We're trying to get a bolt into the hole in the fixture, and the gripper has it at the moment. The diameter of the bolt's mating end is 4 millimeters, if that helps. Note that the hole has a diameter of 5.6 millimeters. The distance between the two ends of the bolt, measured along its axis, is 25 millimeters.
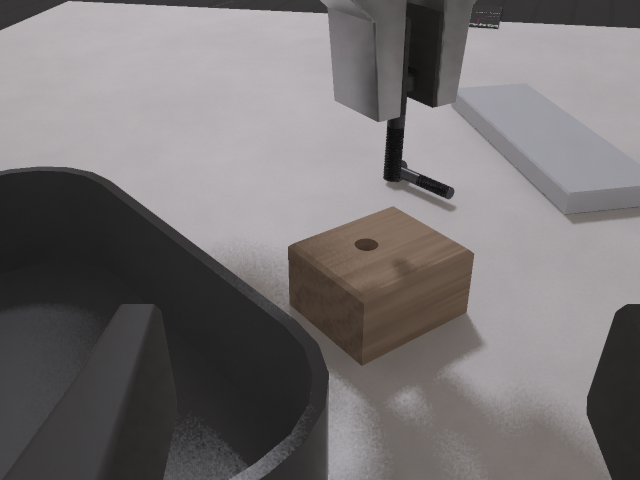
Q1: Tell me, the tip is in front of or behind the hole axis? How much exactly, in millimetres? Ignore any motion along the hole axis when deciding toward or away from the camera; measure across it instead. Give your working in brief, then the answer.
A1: Tip at (391, 178), hole at (366, 244)
Gap along the axis ≈ 15.4 mm
Pushed straight in, it lands at (388, 237)
Its miss has a component of 8.5 px away from the viewer
Scale that way ≈ 2.19 px/mm
Offset = 8.5 / 2.19 = 3.9 mm
Answer: Behind, 3.9 mm
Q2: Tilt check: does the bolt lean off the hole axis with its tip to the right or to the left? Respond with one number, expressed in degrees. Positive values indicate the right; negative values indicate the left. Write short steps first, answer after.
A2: Tip at (391, 178)
10 mm back along its center line: (394, 137)
If it were straight, that would be at (394, 137)
The difference has a component of 0.9 px to the right
At about 4.59 px/mm, that's 0.9 / 4.59 = 0.2 mm
Its back end leans asin(0.2 / 10) = 1° that way, so its tip points to the left
Answer: -1
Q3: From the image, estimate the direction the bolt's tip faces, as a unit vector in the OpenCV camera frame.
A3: [-0.02, 0.86, 0.50]
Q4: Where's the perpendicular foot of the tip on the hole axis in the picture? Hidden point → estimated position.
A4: (368, 185)
